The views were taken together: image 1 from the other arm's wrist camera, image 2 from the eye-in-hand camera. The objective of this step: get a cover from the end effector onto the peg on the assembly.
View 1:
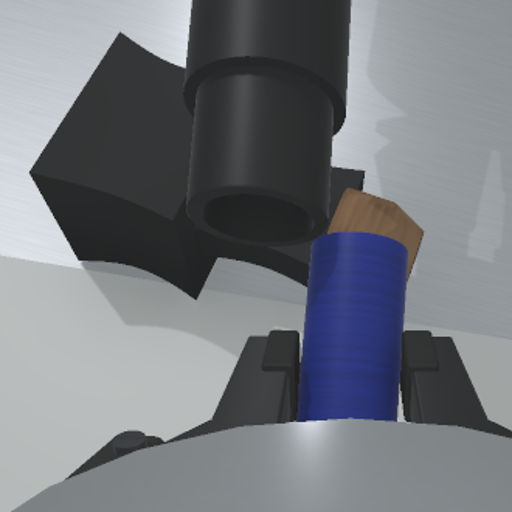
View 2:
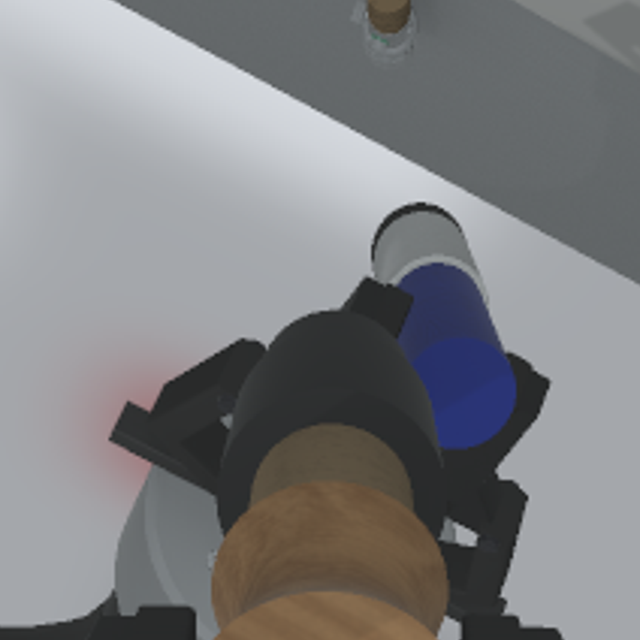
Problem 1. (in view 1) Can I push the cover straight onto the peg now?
No. Shift the cover 20 mm right and 7 mm away from the camera. Then push it straight on.
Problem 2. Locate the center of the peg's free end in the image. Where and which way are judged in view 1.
(360, 250)
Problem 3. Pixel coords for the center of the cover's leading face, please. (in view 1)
(258, 220)
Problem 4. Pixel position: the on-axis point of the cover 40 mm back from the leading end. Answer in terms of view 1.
(271, 30)
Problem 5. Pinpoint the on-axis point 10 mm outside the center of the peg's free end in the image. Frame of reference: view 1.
(363, 203)
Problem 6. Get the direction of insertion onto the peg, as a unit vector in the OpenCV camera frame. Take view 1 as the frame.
[-0.07, 0.98, -0.16]
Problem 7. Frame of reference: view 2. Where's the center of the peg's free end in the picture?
(459, 394)
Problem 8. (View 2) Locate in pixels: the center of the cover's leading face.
(334, 388)
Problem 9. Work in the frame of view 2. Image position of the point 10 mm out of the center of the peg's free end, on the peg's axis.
(464, 413)
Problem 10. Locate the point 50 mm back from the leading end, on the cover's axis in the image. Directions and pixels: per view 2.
(332, 492)
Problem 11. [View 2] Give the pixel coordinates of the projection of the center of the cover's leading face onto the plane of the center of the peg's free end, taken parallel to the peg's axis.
(334, 386)
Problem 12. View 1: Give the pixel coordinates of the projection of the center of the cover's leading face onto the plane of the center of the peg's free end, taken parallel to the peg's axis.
(257, 225)
